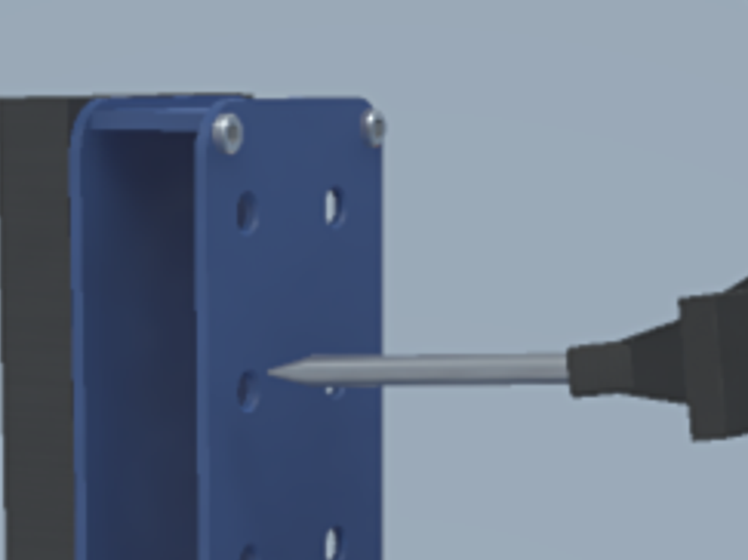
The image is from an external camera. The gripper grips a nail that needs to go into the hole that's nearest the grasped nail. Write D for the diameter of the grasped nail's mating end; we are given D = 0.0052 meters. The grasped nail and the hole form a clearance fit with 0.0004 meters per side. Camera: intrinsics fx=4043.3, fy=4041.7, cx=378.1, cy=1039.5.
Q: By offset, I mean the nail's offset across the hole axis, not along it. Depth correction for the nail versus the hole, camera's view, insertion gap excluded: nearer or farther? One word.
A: farther
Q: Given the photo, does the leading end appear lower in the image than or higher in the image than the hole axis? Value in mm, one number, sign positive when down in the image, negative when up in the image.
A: -3.2
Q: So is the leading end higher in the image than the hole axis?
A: Yes
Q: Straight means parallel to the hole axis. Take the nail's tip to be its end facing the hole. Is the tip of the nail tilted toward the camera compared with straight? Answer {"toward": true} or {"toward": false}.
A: {"toward": true}
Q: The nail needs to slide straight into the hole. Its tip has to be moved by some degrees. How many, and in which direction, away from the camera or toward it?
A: 10 degrees, away from the camera.
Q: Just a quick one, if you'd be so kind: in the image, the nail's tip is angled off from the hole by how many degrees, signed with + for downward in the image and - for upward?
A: +3°
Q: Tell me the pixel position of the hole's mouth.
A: [249, 390]
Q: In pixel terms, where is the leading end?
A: [268, 372]
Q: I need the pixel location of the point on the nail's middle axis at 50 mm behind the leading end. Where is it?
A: [552, 368]
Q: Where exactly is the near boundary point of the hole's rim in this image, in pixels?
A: [239, 390]
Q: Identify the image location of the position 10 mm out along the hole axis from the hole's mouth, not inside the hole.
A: [299, 393]
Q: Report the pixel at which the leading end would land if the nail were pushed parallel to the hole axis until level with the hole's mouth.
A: [229, 370]
